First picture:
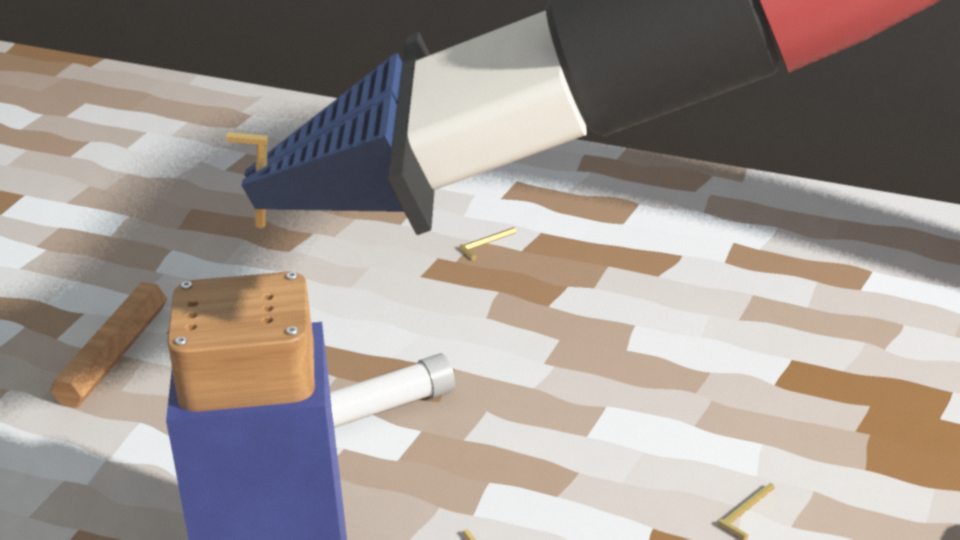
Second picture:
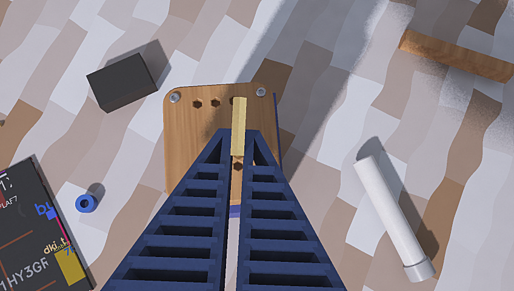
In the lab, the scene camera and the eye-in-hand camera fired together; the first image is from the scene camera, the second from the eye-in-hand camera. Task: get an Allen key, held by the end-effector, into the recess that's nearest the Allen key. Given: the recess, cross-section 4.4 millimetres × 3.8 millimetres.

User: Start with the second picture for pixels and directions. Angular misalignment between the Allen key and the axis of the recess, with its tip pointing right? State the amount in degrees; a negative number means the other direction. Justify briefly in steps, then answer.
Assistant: Tip at (238, 154)
30 mm back along its center line: (237, 149)
If it were straight, that would be at (236, 134)
The difference has a component of 1.8 px right
At about 3.67 px/mm, that's 1.8 / 3.67 = 0.5 mm
Its top leans asin(0.5 / 30) = 1° that way, so its tip points left
So: -1

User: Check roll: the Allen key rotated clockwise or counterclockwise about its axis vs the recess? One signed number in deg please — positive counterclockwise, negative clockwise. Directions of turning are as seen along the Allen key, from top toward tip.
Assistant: -7

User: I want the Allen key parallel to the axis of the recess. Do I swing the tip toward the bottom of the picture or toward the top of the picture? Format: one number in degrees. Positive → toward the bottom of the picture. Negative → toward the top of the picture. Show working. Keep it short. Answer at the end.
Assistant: Tip at (238, 154)
30 mm back along its center line: (237, 149)
If it were straight, that would be at (236, 134)
The difference has a component of 14.2 px toward the bottom of the picture
At about 3.59 px/mm, that's 14.2 / 3.59 = 4.0 mm
Its top leans asin(4.0 / 30) = 8° that way, so its tip points toward the top of the picture
So: 8

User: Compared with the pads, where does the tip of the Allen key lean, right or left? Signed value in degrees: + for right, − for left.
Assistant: -1

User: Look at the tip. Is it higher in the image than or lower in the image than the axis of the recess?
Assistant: lower

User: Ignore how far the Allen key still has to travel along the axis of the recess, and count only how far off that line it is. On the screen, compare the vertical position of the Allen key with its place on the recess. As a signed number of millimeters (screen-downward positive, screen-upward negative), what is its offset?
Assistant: +0.7 mm
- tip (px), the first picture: (260, 226)
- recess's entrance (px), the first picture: (267, 296)
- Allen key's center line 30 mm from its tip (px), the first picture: (261, 155)
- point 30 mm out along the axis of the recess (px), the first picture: (258, 231)
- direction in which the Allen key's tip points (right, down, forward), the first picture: [-0.09, 0.85, 0.52]
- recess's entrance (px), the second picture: (238, 165)
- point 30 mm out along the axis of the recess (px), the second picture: (236, 153)
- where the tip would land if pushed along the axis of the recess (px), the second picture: (240, 167)
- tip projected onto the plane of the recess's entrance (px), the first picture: (269, 295)

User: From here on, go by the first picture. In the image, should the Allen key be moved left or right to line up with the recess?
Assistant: Left

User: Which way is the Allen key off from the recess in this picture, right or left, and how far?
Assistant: Right, 0.8 mm
